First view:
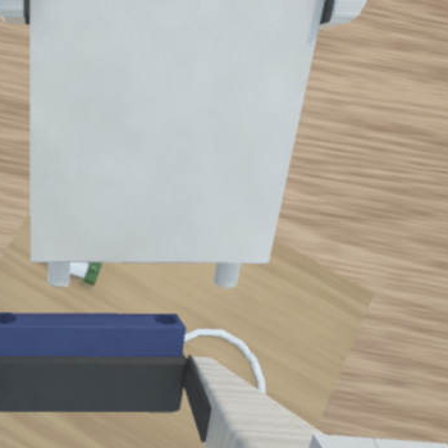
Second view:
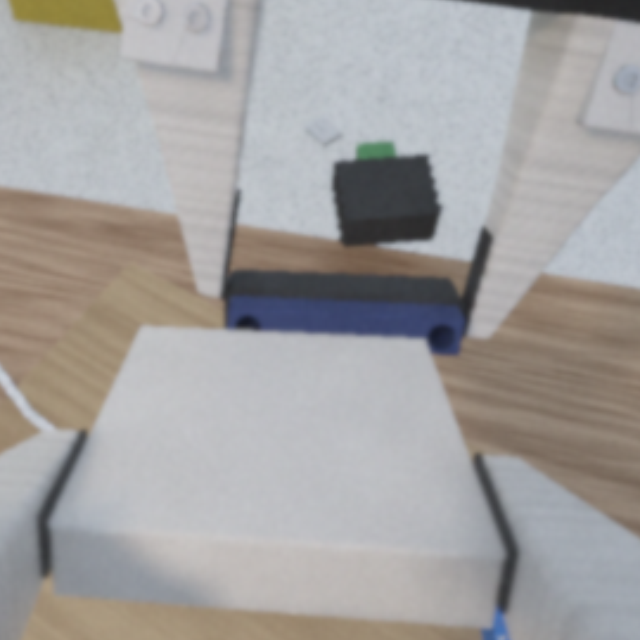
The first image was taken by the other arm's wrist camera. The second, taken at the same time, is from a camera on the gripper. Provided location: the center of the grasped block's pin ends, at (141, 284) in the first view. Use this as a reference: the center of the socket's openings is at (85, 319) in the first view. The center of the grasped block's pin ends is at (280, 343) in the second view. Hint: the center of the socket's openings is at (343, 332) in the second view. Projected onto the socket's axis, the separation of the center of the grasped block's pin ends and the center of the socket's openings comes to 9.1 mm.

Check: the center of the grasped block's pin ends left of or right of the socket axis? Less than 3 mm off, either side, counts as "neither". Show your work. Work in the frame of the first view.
Leading end at (141, 284), socket at (85, 319)
Gap along the axis ≈ 9.1 mm
Pushed straight in, it lands at (138, 320)
Its miss has a component of 52.5 px right
Scale that way ≈ 4.19 px/mm
Offset = 52.5 / 4.19 = 12.5 mm
Final answer: right

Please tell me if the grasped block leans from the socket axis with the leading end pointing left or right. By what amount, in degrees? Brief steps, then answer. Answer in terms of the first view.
Leading end at (141, 284)
50 mm back along its center line: (166, 37)
If it were straight, that would be at (167, 37)
The difference has a component of 0.7 px left
At about 5.41 px/mm, that's 0.7 / 5.41 = 0.1 mm
Its rear end leans asin(0.1 / 50) = 0° that way
Final answer: 0 degrees
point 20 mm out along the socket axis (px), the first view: (89, 238)
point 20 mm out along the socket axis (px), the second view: (349, 372)
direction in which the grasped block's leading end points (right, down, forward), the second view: [0.10, -0.41, 0.91]
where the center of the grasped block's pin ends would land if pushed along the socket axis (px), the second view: (281, 327)
